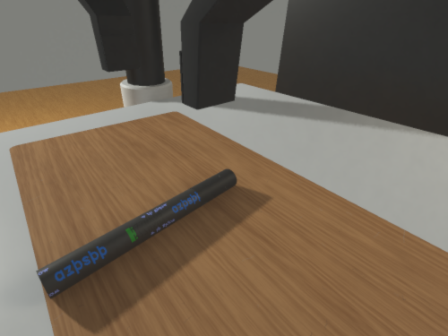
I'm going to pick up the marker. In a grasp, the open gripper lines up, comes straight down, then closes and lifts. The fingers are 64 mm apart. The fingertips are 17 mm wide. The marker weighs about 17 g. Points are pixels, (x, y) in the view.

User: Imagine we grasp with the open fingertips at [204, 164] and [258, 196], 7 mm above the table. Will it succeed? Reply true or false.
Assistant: true
